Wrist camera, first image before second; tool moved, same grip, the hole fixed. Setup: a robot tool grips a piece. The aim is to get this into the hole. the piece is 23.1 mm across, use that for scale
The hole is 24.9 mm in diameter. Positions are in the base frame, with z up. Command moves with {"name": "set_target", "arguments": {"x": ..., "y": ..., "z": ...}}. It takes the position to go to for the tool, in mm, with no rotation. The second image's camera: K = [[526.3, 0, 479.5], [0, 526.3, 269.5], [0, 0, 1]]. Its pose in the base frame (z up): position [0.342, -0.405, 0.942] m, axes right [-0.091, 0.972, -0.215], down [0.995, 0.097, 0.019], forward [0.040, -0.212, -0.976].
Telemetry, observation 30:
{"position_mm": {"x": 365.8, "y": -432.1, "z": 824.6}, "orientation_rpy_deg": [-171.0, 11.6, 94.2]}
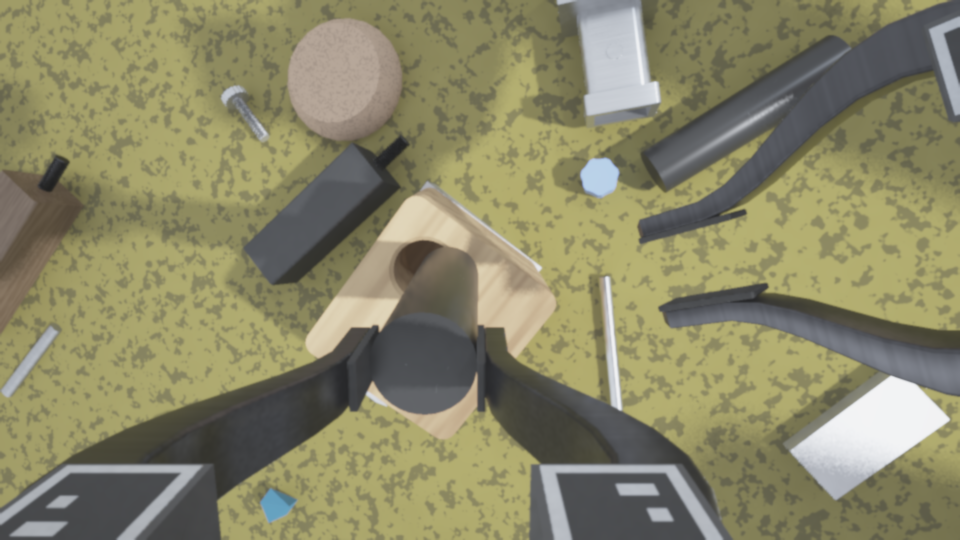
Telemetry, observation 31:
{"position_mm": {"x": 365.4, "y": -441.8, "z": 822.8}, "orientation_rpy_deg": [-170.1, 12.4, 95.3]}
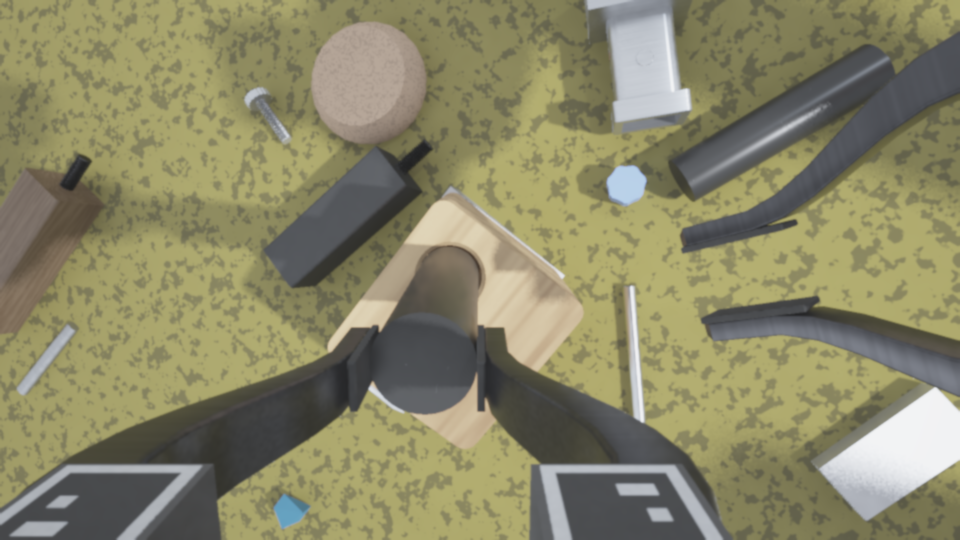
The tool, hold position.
{"name": "set_target", "arguments": {"x": 365.4, "y": -441.8, "z": 822.8}}
